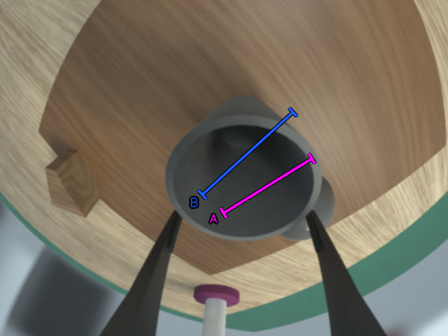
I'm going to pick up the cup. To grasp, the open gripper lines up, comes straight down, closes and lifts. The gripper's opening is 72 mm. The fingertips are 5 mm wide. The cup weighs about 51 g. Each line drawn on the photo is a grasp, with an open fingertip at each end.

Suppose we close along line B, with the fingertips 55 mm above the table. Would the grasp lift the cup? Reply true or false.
true
